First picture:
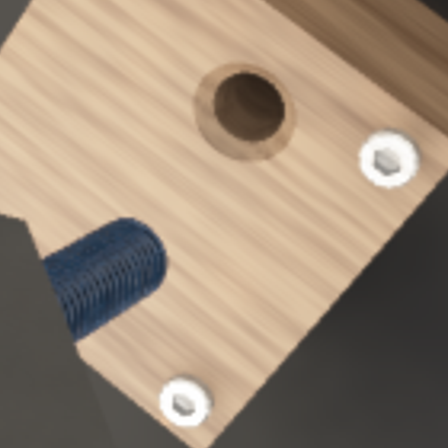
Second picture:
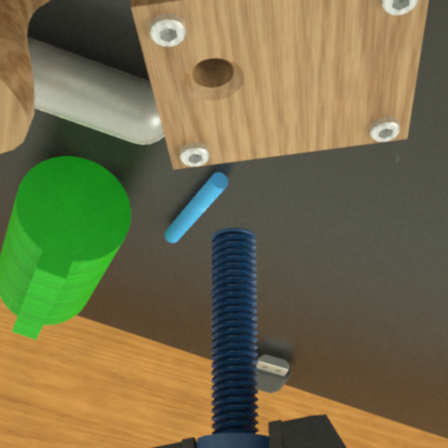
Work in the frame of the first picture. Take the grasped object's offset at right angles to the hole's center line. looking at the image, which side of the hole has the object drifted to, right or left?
right

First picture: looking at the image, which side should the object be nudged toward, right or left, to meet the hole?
left

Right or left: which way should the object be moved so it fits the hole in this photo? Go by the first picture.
left

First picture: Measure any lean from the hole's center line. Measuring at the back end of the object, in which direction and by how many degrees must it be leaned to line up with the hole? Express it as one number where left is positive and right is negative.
-4°

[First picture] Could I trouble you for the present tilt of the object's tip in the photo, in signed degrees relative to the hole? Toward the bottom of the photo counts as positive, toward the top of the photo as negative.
+9°

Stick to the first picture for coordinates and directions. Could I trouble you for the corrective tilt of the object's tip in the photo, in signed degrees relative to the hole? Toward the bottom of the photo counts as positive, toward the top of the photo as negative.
-9°

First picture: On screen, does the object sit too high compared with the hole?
No

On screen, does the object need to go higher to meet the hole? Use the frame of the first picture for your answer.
Yes
